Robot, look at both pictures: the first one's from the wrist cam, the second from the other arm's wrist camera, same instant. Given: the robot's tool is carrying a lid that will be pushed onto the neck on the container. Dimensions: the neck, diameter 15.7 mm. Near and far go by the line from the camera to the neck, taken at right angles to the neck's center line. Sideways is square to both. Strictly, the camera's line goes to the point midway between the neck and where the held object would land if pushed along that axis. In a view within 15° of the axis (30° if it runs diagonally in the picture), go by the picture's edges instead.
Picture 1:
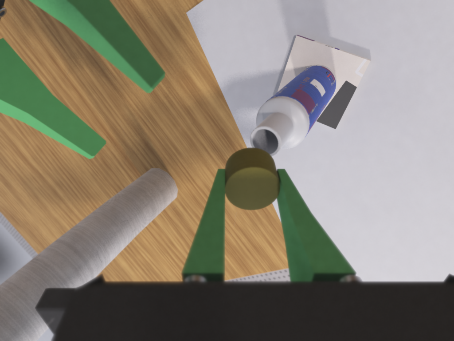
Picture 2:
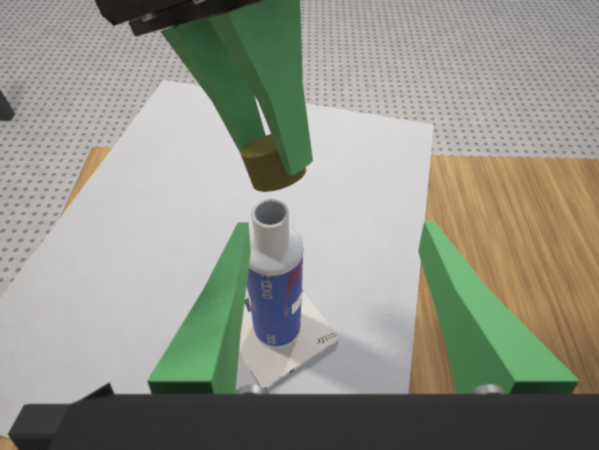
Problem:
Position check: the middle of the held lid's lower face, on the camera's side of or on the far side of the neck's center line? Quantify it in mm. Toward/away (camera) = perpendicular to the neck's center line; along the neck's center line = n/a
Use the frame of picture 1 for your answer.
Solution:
5.1 mm to the far side

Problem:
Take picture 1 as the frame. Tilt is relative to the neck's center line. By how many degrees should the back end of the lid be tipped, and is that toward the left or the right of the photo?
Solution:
25°, toward the left.

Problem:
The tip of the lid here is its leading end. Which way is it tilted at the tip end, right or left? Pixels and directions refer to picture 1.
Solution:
left
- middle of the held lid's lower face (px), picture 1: (250, 168)
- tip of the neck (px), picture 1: (265, 142)
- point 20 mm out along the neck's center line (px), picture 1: (247, 161)
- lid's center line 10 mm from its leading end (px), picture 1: (251, 182)
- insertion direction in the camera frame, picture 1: [0.46, -0.47, 0.75]
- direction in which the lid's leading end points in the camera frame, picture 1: [0.00, -0.58, 0.81]
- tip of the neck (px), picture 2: (270, 212)
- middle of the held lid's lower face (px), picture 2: (279, 178)
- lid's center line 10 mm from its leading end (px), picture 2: (271, 154)
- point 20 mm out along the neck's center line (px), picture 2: (268, 178)
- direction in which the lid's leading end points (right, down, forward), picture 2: [0.28, 0.83, 0.49]
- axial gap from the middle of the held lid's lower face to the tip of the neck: 16.2 mm
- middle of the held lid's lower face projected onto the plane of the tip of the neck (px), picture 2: (280, 205)
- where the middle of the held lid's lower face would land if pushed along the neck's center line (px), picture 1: (263, 152)
